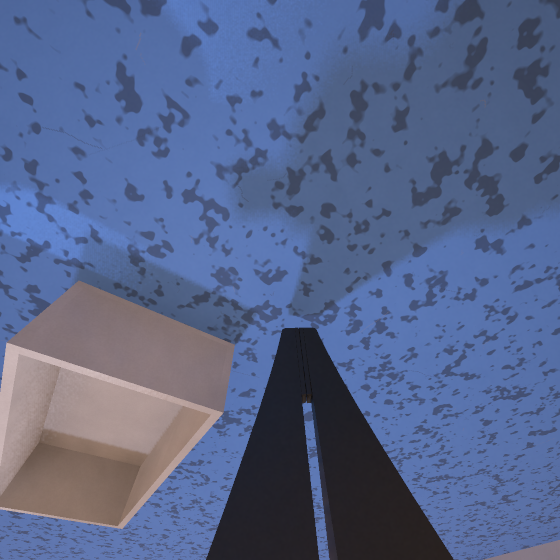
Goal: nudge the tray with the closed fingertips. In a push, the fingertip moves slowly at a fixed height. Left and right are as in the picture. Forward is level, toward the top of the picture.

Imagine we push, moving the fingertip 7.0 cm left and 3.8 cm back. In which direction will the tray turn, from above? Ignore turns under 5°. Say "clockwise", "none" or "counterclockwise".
none

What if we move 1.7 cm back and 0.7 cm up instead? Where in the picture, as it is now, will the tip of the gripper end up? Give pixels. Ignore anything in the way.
(298, 366)

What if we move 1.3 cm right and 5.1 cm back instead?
(316, 394)
